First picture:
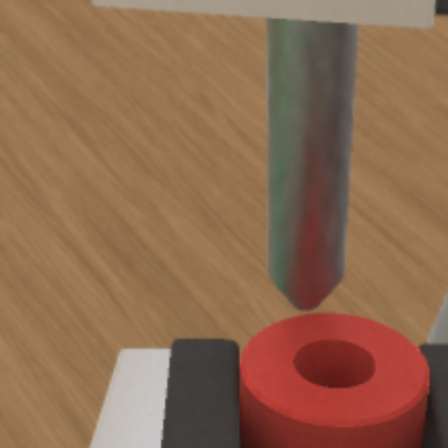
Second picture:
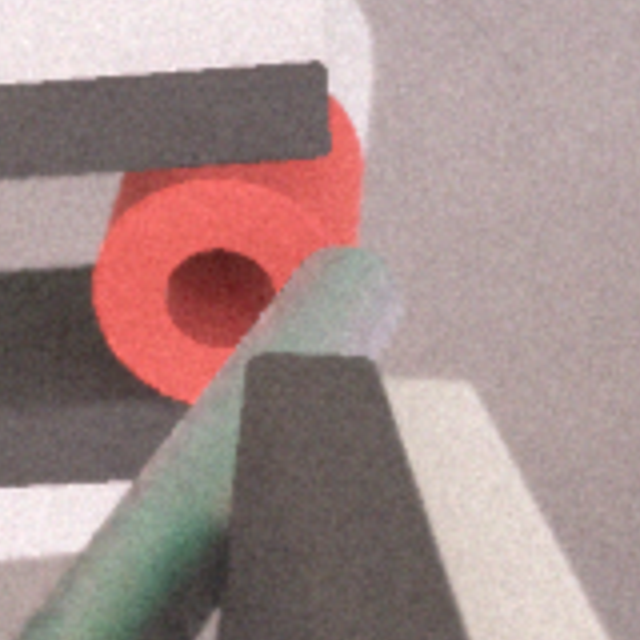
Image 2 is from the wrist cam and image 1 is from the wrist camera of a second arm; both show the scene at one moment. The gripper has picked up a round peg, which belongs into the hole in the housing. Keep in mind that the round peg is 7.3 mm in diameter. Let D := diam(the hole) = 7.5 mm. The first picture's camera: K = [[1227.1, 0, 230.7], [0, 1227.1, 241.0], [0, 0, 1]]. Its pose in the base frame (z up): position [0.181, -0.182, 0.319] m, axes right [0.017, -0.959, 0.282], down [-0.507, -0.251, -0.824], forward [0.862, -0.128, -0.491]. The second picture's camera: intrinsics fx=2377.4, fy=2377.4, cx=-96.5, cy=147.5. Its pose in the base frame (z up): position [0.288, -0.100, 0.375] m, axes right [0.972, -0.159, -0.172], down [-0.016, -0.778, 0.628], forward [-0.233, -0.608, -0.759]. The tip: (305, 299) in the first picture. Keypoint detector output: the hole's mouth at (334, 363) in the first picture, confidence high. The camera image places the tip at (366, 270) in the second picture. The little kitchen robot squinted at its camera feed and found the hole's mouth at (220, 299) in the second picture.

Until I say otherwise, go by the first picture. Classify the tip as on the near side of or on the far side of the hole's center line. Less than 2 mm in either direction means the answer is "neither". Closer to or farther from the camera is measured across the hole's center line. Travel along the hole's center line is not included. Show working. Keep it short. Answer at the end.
The first picture: tip at (305, 299), hole at (334, 363)
The second picture: tip at (366, 270), hole at (220, 299)
Let g be the gap along the axis, d the offset away from the first picture's camera, and s the offset to the right in the first picture
s ≈ -3.1 mm
In the first picture it looks 5.9 mm out along the axis: 0.81 g + 0.59 d + 0.01 s = 5.9
In the second picture it looks 8.8 mm across the axis (right is positive): 0.99 d + 0.14 s = 8.8
Solving: g = 0.5 mm, d = 9.3 mm
Final answer: Far side
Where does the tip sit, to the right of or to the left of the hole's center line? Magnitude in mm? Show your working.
Tip at (305, 299), hole at (334, 363)
Gap along the axis ≈ 0.5 mm
Pushed straight in, it lands at (305, 304)
Its miss has a component of 33.5 px left
Scale that way ≈ 10.66 px/mm
Offset = 33.5 / 10.66 = 3.1 mm
Final answer: 3.1 mm left
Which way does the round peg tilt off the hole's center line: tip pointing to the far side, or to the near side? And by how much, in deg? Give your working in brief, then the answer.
If it were straight, the round peg would be seen about 57° from end-on
It's seen about 43° from end-on
Its back end leans 57 - 43 = 14° to the near side, so its tip points to the far side
Final answer: 14° to the far side
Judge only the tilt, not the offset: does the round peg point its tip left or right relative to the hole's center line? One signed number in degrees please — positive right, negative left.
1
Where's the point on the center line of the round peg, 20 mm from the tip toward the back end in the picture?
(309, 141)
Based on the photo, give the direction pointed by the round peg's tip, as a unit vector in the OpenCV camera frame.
[0.03, 0.71, 0.70]
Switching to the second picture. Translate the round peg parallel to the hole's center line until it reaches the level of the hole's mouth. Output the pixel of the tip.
(366, 267)
